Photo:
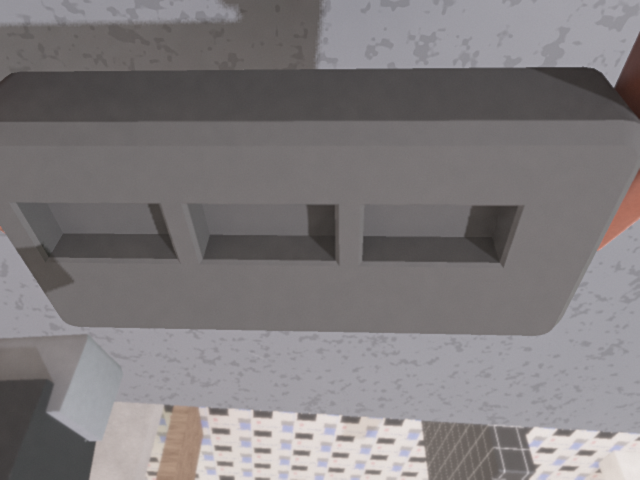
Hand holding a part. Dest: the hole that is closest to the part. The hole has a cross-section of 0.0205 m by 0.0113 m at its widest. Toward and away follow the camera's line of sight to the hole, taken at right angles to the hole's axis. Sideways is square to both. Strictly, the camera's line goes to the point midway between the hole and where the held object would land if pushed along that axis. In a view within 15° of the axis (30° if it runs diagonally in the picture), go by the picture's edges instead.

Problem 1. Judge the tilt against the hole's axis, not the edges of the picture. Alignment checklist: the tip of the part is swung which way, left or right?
left

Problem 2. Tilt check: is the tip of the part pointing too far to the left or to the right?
left

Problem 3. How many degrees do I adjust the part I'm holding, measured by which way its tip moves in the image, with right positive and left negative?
3°

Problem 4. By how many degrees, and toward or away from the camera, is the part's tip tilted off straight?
4 degrees, toward the camera.

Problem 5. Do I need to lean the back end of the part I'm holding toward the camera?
Yes.

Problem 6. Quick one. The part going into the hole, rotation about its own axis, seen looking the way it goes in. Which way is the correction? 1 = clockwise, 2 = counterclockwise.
1

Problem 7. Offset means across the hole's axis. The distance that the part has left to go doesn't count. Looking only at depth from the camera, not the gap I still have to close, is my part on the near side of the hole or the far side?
It's on the far side.

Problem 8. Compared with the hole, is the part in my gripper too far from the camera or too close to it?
It's too far from the camera.
